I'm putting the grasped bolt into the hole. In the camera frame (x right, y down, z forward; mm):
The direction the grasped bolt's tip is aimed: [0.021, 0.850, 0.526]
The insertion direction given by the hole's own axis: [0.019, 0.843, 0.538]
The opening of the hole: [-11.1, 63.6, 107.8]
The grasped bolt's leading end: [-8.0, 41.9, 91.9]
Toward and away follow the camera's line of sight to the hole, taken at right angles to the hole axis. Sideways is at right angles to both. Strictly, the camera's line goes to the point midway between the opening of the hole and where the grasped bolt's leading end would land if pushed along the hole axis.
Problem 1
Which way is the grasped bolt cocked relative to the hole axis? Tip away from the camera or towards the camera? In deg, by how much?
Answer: 1° towards

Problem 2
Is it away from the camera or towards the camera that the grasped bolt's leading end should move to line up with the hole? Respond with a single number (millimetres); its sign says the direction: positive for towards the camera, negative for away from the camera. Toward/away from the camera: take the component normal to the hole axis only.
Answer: -2.4

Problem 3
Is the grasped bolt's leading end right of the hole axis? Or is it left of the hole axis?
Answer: Right
